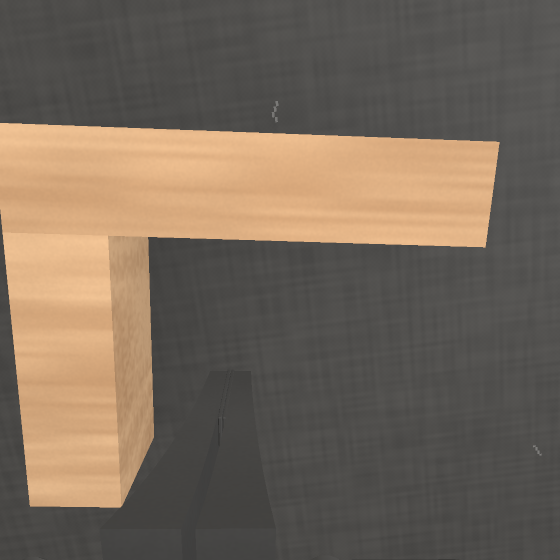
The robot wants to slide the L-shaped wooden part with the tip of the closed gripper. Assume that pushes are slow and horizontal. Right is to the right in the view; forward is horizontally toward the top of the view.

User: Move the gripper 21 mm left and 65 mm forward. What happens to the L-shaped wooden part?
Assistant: It slides along with almost no turn.

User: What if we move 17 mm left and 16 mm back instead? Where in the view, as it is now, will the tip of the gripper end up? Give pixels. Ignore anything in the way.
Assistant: (172, 445)

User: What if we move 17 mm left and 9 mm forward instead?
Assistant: (166, 362)
